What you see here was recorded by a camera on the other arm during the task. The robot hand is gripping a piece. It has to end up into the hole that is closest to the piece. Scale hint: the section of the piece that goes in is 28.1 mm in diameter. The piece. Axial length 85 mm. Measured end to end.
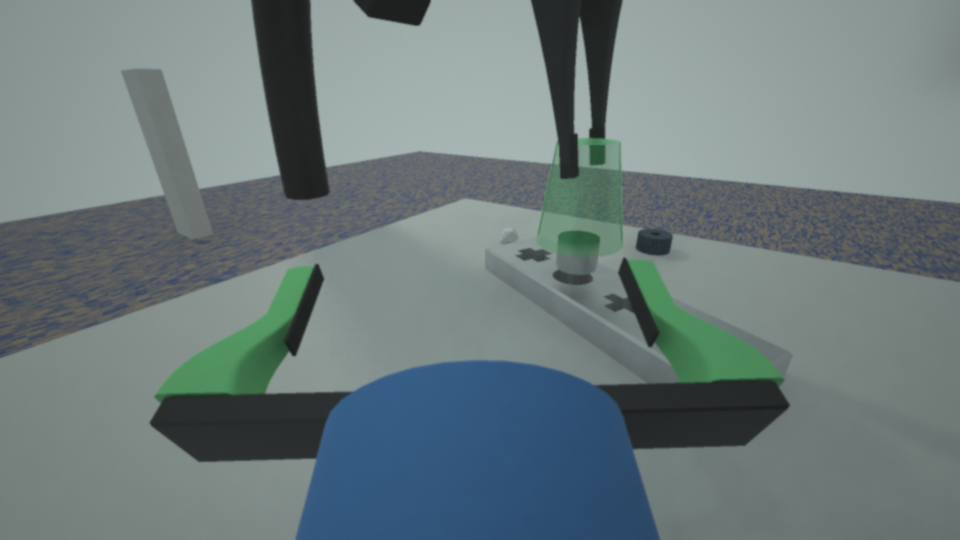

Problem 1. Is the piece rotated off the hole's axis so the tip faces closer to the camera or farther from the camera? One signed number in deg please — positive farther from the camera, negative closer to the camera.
0

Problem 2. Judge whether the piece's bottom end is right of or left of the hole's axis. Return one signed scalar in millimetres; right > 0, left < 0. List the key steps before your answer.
Tip at (576, 266), hole at (572, 275)
Gap along the axis ≈ 10.7 mm
Pushed straight in, it lands at (574, 280)
Its miss has a component of 2.2 px right
Scale that way ≈ 1.41 px/mm
Offset = 2.2 / 1.41 = 1.6 mm
Answer: 1.6

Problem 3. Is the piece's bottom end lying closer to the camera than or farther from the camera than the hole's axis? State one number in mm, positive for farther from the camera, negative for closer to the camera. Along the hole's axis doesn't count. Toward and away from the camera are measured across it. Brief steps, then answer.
Tip at (576, 266), hole at (572, 275)
Gap along the axis ≈ 10.7 mm
Pushed straight in, it lands at (574, 280)
Its miss has a component of 4.4 px closer to the camera
Scale that way ≈ 0.58 px/mm
Offset = 4.4 / 0.58 = 7.6 mm
Answer: -7.6

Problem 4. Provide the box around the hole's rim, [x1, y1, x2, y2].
[552, 267, 593, 284]

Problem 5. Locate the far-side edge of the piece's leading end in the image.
(576, 259)

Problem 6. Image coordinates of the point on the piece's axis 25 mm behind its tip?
(579, 233)

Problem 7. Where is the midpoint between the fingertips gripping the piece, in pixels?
(584, 170)

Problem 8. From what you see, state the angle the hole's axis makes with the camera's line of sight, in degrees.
65

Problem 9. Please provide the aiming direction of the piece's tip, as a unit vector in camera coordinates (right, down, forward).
[0.01, 0.91, 0.41]

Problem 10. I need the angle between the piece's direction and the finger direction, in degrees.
7
